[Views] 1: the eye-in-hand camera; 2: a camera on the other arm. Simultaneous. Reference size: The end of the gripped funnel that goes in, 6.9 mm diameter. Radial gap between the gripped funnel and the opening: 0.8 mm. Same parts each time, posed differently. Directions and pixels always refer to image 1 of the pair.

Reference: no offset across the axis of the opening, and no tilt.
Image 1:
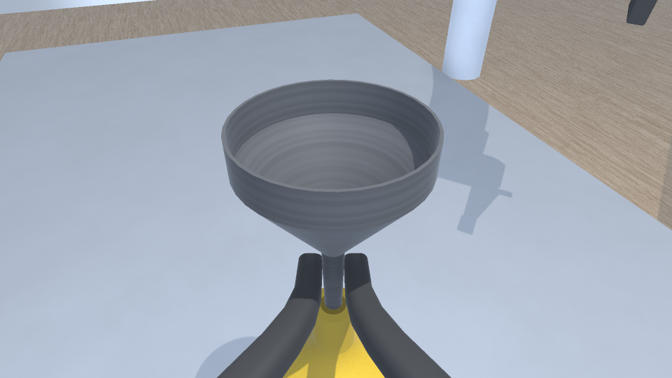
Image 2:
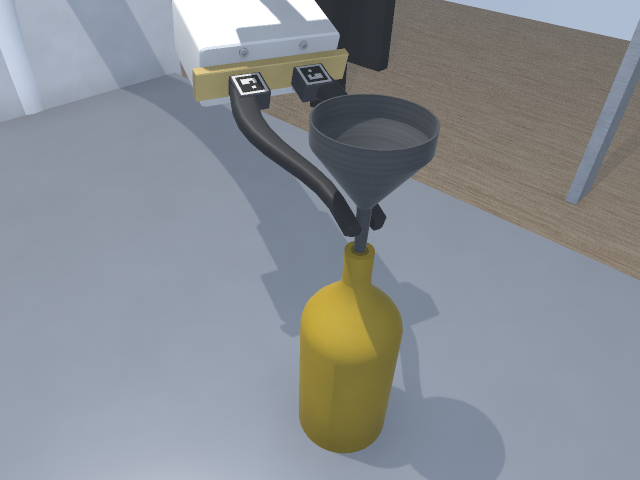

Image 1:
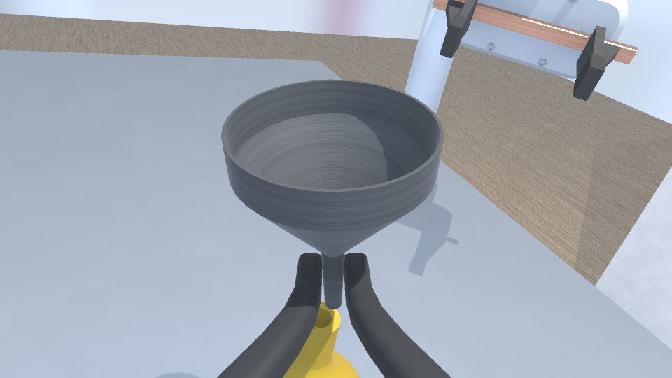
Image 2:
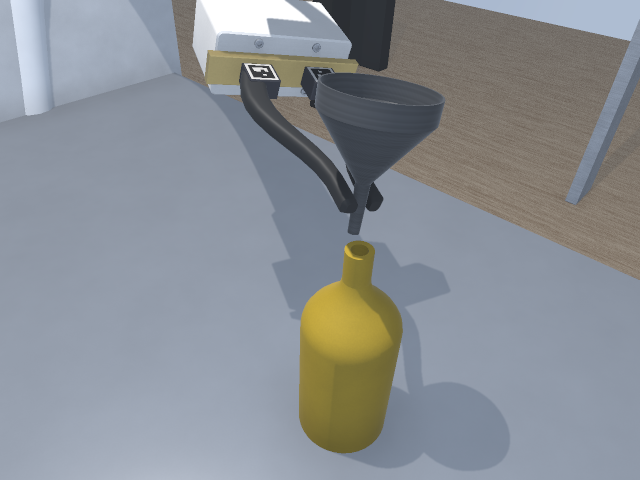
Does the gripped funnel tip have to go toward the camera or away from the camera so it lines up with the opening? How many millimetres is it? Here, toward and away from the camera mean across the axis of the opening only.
away, 1.6 mm

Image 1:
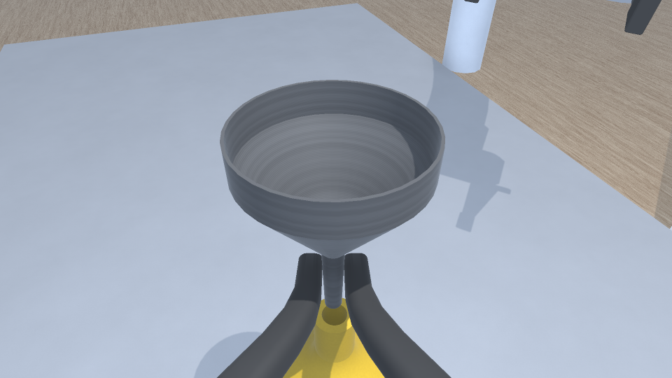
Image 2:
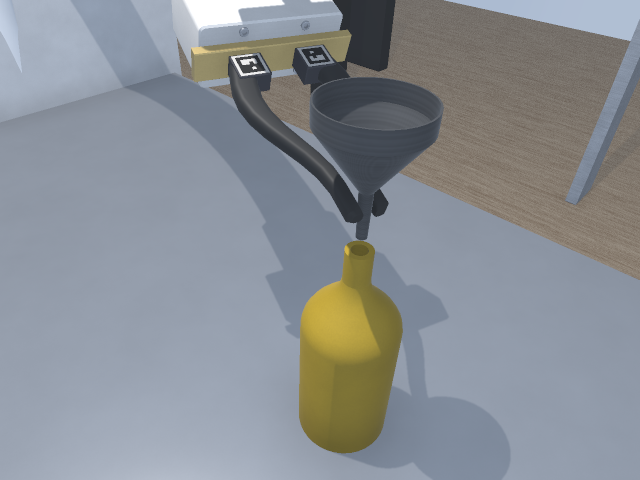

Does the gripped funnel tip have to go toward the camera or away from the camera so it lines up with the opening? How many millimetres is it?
away, 0.4 mm

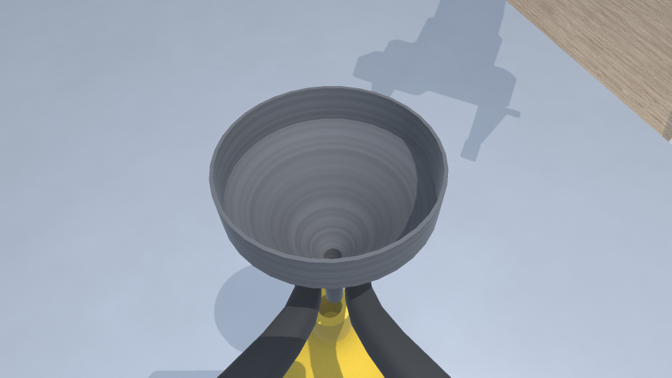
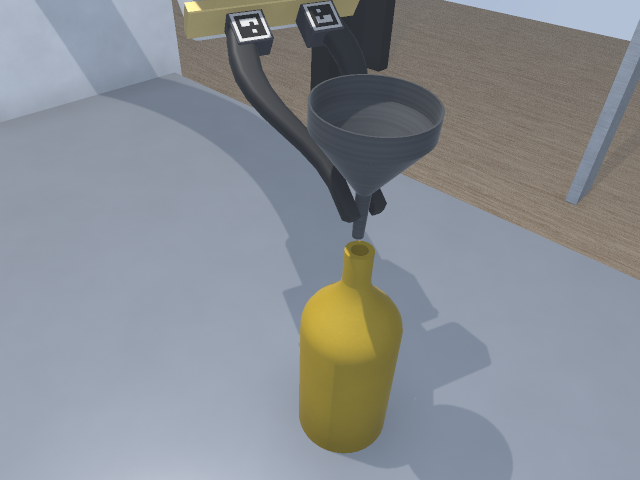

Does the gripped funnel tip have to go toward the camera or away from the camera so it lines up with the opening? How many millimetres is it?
away, 0.2 mm

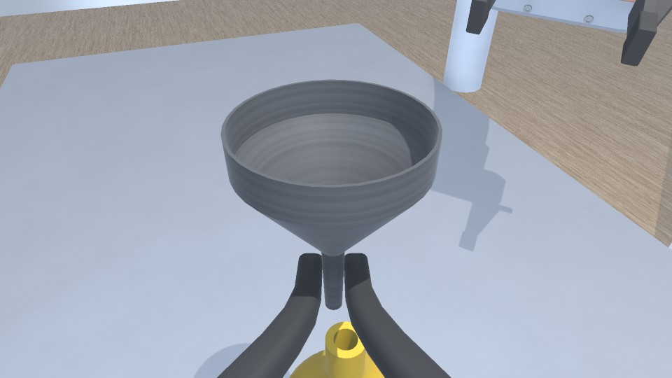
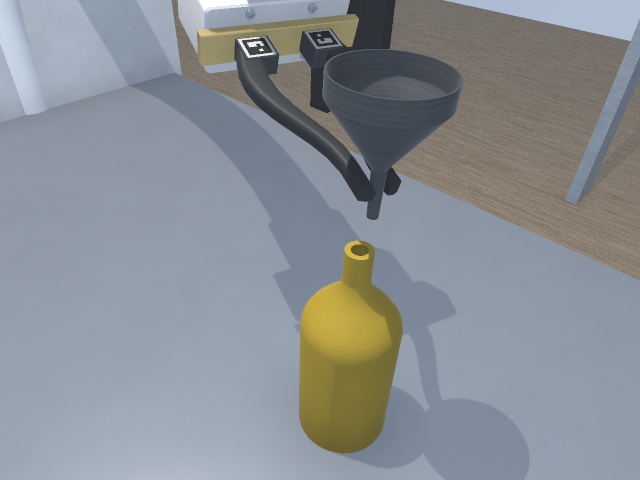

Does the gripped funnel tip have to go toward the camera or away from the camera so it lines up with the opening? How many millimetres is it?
toward, 0.8 mm
